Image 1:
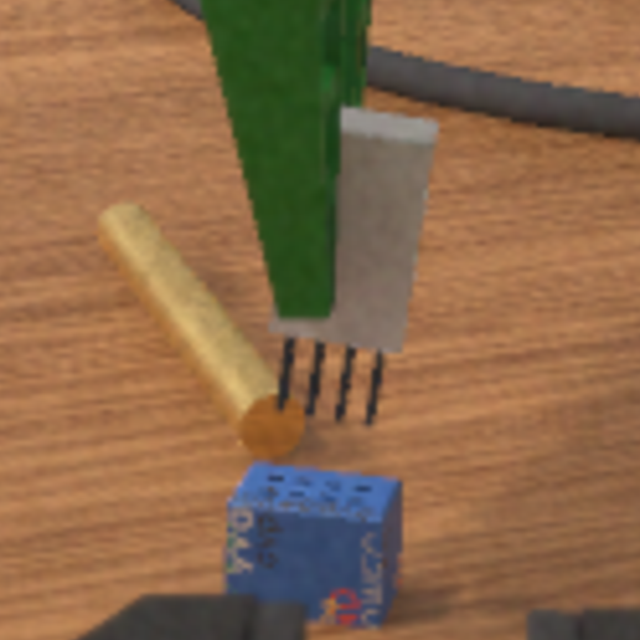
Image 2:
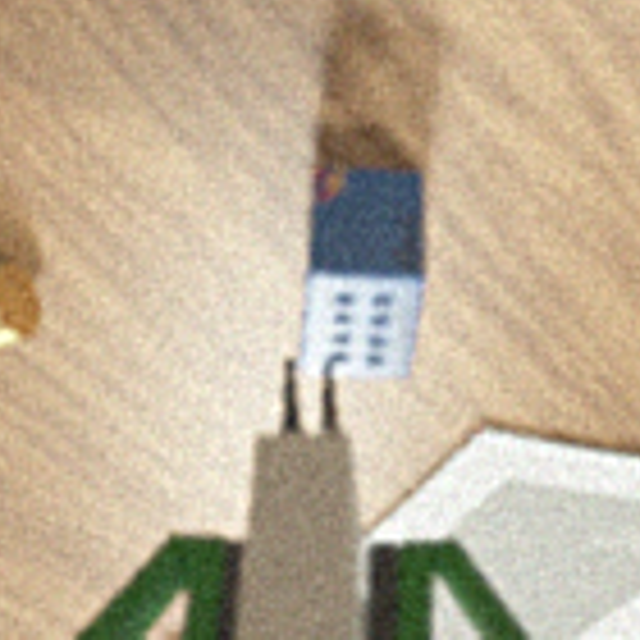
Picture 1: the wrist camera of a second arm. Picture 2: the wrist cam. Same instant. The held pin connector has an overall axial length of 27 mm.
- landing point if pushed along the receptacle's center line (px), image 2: (317, 328)
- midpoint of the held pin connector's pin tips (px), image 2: (313, 393)
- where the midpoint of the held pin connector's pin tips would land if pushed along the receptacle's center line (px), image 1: (324, 474)
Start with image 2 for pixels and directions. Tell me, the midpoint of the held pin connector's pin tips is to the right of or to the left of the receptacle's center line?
left
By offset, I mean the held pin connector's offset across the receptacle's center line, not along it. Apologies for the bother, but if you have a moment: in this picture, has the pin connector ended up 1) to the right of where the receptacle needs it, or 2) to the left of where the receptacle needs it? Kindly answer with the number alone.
2
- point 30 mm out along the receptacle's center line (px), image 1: (324, 152)
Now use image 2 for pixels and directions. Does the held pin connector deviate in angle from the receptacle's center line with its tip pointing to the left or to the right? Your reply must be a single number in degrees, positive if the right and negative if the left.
-1
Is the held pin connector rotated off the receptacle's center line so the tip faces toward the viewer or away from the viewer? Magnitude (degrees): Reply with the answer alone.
7° away
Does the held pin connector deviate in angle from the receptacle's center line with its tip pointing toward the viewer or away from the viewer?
away
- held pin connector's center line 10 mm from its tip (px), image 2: (309, 507)
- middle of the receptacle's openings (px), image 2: (359, 330)
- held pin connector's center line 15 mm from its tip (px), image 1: (350, 250)
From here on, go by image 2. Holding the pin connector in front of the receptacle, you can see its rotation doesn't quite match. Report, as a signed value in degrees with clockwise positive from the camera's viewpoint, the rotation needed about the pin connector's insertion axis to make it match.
+7 degrees
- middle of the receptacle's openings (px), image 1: (316, 488)
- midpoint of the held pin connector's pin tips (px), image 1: (326, 411)
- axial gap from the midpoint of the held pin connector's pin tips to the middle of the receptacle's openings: 6 mm
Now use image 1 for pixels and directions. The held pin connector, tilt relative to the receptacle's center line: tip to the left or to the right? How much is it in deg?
6° left
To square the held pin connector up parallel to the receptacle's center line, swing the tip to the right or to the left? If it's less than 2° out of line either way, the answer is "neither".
right
